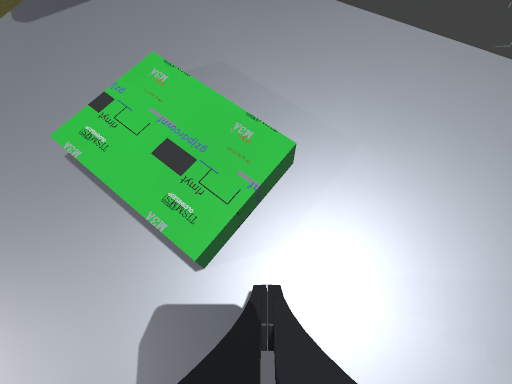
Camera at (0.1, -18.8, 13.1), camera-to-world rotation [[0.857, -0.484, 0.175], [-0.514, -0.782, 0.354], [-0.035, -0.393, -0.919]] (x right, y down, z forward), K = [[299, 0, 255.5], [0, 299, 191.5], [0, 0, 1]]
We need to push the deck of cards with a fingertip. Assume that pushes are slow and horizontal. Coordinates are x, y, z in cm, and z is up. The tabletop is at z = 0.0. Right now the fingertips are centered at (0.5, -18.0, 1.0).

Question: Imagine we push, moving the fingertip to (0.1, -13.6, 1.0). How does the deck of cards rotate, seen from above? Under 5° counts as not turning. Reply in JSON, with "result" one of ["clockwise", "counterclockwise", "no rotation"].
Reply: {"result": "no rotation"}

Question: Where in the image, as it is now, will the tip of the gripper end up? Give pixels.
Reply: (205, 207)

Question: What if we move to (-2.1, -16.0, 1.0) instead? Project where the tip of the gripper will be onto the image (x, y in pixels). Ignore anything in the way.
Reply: (182, 284)

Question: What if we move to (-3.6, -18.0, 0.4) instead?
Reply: (173, 355)

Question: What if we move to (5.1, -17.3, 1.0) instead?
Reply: (349, 219)

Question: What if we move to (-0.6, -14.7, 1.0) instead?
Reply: (202, 237)
